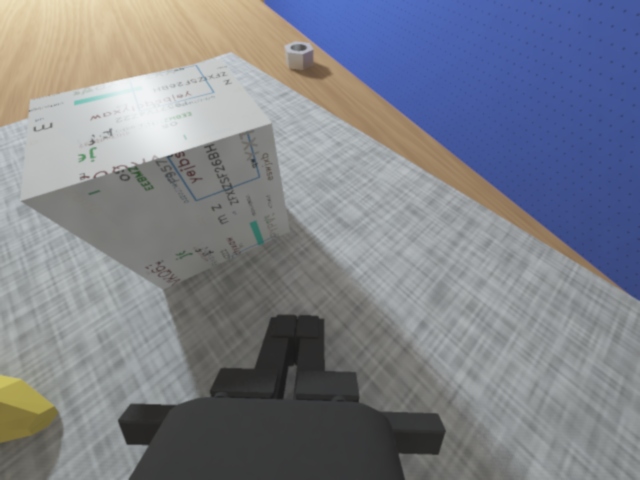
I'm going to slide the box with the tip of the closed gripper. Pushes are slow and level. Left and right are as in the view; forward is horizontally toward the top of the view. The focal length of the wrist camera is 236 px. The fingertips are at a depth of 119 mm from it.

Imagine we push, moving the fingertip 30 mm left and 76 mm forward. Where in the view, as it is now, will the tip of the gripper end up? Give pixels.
(258, 210)

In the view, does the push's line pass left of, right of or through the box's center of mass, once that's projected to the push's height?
Right of it

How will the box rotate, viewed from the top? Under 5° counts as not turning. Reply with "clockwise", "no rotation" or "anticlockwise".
anticlockwise

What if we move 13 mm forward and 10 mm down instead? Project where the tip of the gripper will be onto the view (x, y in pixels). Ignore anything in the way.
(300, 309)

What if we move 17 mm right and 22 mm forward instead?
(330, 287)

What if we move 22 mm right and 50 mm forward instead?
(338, 244)

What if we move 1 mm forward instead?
(297, 327)

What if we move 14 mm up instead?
(295, 323)

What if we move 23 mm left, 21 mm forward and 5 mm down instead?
(259, 292)
